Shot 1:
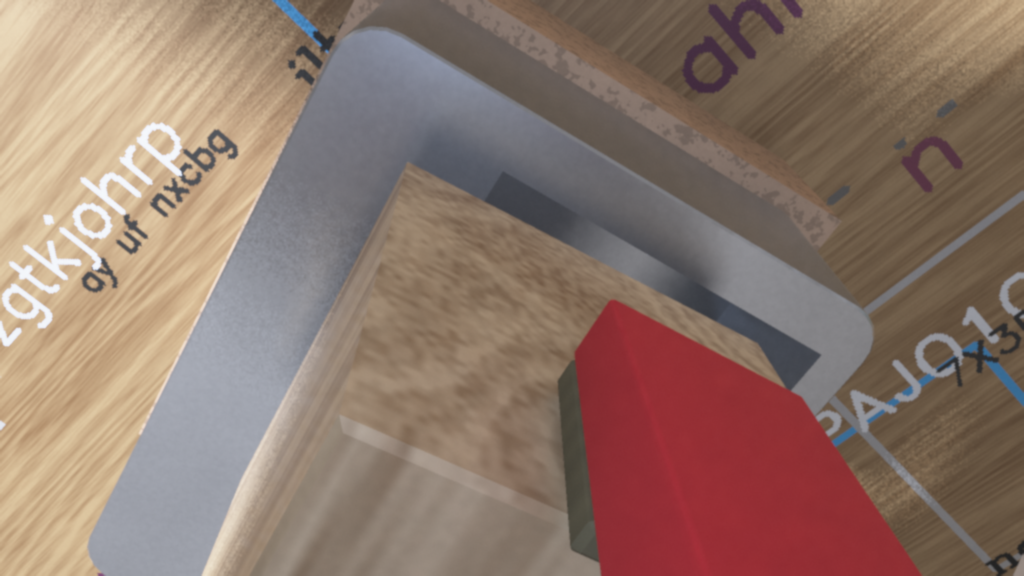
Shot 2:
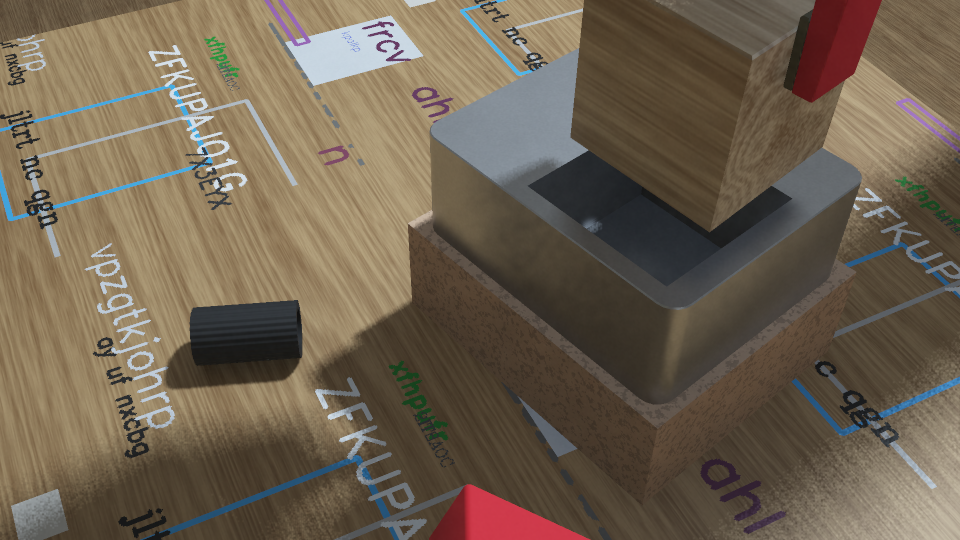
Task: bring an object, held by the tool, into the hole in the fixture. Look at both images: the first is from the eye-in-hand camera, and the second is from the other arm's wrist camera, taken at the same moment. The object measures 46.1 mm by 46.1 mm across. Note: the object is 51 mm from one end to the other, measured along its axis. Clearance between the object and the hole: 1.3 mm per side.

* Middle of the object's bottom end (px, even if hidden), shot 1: (493, 410)
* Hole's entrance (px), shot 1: (565, 407)
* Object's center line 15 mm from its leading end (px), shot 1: (495, 485)
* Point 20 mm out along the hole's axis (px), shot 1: (574, 503)
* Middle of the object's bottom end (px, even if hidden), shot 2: (695, 143)
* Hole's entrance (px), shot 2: (659, 192)
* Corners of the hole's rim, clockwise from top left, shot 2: (527, 185), (653, 112), (792, 198), (666, 286)
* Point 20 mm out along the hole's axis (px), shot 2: (669, 131)
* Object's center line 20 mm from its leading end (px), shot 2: (709, 82)
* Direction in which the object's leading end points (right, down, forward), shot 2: [-0.01, 0.67, 0.74]
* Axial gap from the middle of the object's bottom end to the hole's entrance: 10 mm
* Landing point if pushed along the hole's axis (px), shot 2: (690, 174)
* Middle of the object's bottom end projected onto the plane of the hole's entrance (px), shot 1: (495, 366)

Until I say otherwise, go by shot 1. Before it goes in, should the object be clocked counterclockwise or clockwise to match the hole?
clockwise

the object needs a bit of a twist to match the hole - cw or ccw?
cw

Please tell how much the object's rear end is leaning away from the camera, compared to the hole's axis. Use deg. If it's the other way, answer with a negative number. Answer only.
-1

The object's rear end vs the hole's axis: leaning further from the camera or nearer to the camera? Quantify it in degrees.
1° nearer

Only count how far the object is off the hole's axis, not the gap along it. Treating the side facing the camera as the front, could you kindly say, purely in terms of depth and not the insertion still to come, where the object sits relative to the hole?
In front of it

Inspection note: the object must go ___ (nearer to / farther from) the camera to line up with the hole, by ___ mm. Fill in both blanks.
Farther from, 7 mm

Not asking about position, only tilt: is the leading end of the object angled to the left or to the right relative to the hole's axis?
Left

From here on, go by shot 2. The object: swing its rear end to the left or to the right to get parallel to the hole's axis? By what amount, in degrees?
1° left
